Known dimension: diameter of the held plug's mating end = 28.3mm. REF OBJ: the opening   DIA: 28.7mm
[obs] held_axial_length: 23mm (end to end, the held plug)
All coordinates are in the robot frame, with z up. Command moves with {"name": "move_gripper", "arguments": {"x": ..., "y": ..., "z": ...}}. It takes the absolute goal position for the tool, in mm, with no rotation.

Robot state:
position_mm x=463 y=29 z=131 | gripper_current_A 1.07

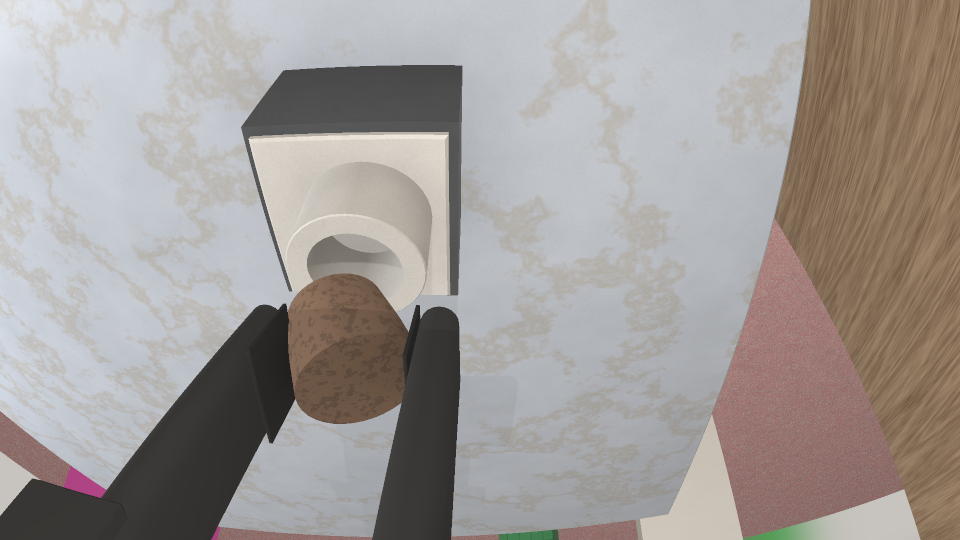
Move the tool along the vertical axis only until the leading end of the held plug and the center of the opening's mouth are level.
{"name": "move_gripper", "arguments": {"x": 463, "y": 29, "z": 109}}
